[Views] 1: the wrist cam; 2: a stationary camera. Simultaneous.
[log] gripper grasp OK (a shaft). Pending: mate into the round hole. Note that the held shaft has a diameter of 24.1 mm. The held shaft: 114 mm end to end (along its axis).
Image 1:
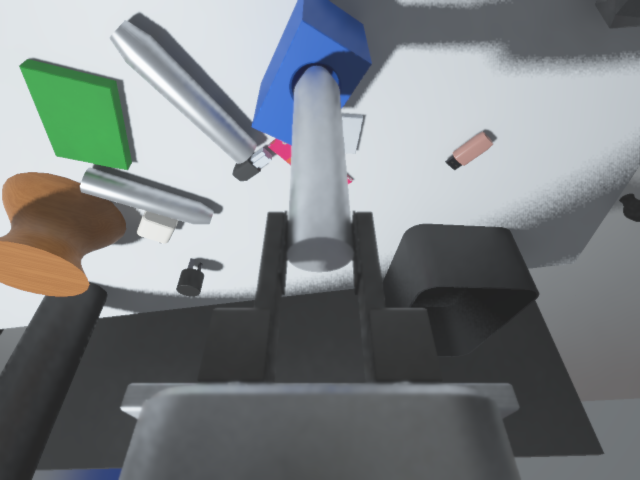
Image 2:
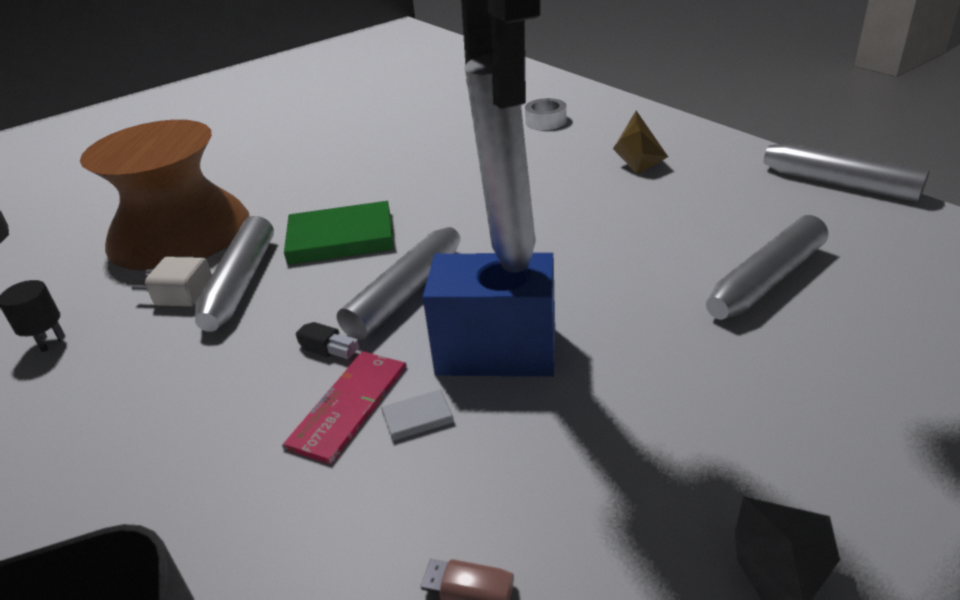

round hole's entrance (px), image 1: x=315, y=88
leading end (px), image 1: x=316, y=79
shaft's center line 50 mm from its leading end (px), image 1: x=317, y=138
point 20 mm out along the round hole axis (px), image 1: x=315, y=107
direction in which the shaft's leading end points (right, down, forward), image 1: [-0.02, -0.83, 0.56]
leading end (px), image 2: x=516, y=264
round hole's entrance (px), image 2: x=503, y=275
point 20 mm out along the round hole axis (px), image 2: x=501, y=244
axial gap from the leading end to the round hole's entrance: 5.1 mm
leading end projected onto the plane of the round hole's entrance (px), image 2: x=516, y=271
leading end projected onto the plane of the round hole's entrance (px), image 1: x=316, y=75
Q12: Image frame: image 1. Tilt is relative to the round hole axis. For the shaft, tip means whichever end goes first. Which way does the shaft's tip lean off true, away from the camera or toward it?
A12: Toward
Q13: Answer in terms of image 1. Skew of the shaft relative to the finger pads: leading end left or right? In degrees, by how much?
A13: left, 1°
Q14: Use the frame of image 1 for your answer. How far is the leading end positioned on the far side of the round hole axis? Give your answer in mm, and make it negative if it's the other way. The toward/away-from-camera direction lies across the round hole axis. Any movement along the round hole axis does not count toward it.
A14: -7.8
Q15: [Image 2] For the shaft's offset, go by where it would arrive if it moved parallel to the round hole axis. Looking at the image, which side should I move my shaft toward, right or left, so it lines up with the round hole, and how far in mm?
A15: Left, 7.5 mm
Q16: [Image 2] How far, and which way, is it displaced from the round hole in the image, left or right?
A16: 7.5 mm right
